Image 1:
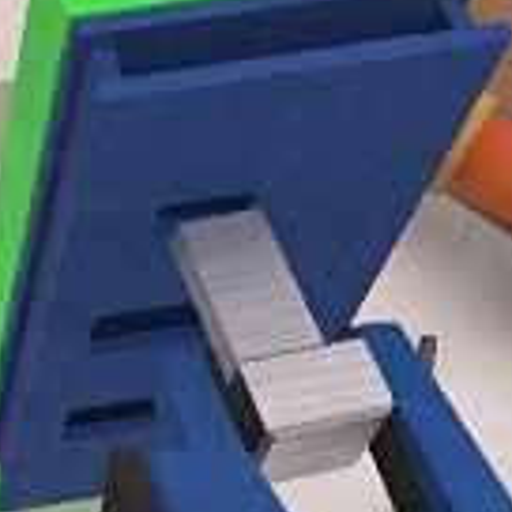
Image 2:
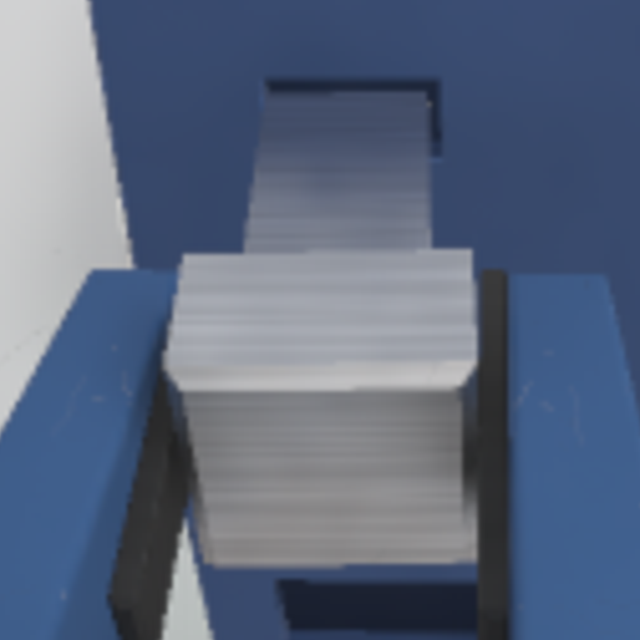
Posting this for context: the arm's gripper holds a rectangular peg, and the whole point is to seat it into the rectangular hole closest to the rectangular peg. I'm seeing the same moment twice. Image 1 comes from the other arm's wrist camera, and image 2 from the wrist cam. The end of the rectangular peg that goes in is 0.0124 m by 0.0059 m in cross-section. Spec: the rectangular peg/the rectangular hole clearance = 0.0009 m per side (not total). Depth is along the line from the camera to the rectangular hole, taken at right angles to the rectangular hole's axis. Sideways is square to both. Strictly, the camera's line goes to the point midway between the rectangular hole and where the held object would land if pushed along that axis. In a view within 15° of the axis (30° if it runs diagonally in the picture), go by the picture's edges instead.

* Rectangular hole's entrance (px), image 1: (202,214)
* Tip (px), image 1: (214,227)
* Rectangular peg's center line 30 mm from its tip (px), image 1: (296,408)
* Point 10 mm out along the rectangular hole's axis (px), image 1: (224,271)
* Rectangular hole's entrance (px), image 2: (352,120)
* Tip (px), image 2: (348,124)
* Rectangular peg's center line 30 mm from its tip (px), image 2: (333,401)
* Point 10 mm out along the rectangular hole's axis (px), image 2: (341,196)
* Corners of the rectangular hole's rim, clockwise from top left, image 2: (260,80), (439,80), (441,159), (268,158)
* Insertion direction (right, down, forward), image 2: [0.00, -0.54, 0.84]
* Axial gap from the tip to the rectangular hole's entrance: 4 mm
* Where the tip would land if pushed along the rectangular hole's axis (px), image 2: (352,98)
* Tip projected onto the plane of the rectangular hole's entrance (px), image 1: (206,206)

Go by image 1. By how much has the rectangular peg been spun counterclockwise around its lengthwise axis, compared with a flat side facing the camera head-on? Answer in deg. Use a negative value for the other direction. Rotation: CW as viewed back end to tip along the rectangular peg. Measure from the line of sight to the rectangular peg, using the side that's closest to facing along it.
-24

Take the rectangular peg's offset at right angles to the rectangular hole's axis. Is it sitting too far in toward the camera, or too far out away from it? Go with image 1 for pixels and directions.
Too far in toward the camera

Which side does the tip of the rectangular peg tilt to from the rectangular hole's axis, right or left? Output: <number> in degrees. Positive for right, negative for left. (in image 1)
-3
